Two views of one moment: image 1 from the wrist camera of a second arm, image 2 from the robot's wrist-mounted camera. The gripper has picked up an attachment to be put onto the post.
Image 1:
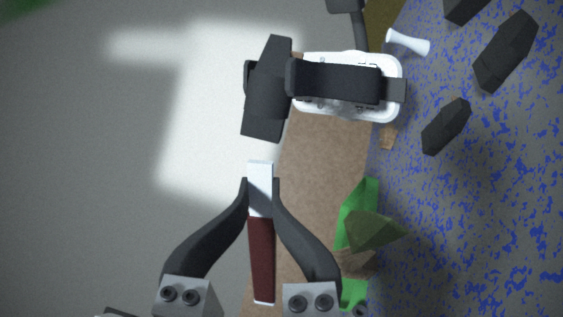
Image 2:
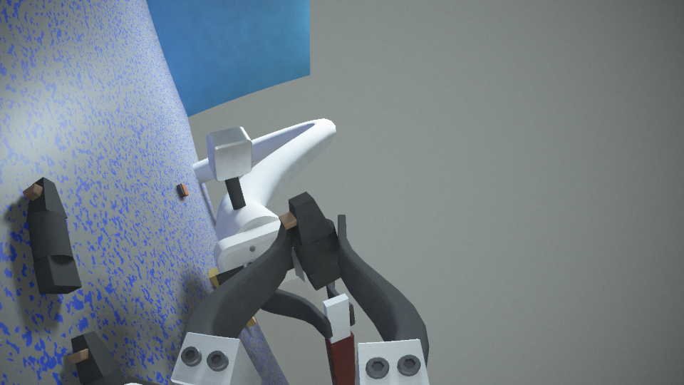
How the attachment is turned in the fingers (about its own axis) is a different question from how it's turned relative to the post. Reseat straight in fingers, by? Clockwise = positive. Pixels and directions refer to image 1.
+28°
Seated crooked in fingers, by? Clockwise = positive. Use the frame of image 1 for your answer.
-28°
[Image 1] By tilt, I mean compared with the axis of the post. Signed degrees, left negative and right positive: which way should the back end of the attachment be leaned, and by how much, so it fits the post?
-11°
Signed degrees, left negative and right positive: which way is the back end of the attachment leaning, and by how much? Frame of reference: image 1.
+11°
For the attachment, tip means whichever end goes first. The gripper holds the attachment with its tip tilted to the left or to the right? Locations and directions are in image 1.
The tip is tilted to the left.
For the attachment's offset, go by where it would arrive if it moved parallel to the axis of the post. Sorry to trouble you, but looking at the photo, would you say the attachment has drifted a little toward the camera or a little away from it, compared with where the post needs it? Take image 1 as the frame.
toward
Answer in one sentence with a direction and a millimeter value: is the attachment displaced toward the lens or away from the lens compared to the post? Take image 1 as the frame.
It is displaced 4 mm toward the lens.
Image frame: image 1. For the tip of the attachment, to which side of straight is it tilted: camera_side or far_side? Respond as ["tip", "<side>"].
["tip", "far_side"]
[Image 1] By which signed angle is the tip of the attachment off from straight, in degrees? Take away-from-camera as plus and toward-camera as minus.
+2°
